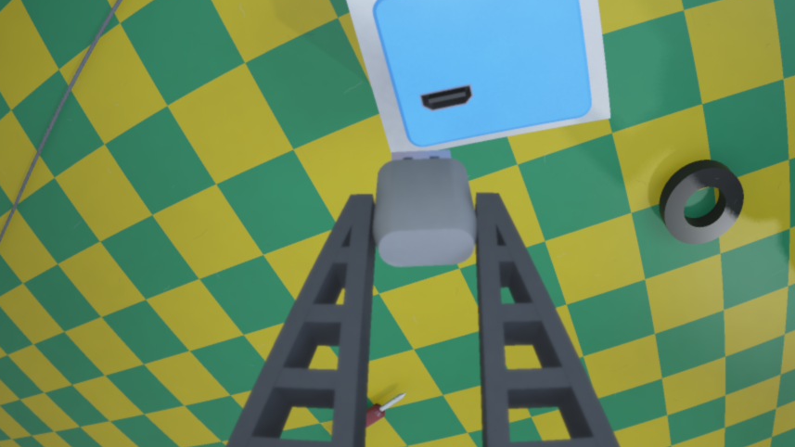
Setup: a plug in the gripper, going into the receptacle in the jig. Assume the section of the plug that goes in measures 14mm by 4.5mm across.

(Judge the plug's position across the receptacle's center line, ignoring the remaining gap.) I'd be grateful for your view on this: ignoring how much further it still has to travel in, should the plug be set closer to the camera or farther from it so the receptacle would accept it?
closer
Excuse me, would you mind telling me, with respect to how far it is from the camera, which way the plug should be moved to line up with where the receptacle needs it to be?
Nearer the camera
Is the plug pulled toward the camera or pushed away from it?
pushed
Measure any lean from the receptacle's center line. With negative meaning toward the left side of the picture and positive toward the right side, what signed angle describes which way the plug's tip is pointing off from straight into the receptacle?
-3°
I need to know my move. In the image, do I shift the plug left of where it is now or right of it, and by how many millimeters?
Right of it, 6.5 mm
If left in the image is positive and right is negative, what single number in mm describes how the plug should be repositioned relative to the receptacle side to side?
-6.5 mm
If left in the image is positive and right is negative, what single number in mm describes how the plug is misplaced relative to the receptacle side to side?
+6.5 mm
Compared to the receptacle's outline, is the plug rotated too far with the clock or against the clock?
with
